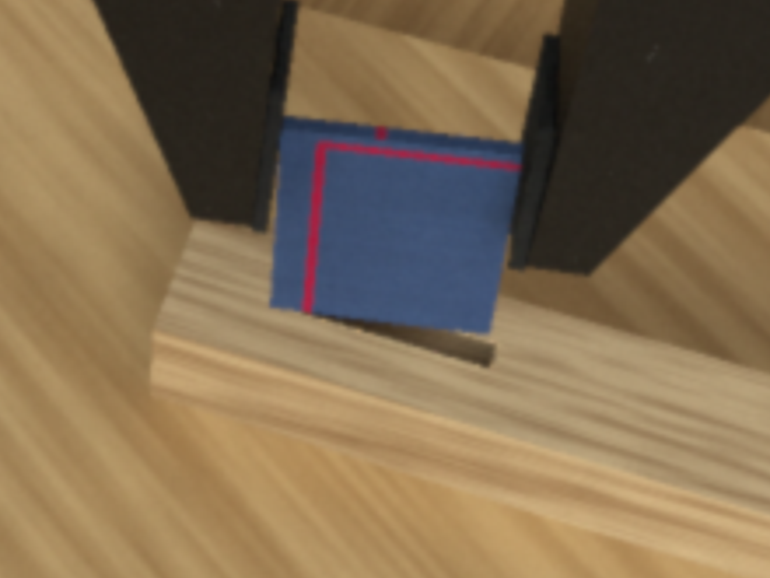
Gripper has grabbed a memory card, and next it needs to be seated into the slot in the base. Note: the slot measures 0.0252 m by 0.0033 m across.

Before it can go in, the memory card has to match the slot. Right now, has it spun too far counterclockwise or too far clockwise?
counterclockwise
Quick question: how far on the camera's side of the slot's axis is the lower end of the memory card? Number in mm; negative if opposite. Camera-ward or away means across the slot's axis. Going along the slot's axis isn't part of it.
+4.9
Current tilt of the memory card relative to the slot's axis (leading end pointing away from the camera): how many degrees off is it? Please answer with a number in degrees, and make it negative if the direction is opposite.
-1.8
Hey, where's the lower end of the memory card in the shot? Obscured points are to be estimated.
(379,314)
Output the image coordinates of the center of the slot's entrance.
(384,323)
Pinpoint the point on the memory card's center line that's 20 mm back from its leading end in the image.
(393,206)
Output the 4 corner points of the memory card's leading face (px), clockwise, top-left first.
(271,293), (491,320), (489,336), (269,308)
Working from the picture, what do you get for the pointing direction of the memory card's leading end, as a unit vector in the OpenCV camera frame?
[0.05, 0.62, 0.78]
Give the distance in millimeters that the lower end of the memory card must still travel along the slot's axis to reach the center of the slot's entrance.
9.3 mm
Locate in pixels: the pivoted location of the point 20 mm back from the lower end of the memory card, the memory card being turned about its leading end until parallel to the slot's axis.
(398,212)
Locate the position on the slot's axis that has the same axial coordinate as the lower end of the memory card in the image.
(392,279)
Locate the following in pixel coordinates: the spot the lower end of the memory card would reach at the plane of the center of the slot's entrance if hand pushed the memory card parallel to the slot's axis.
(372,358)
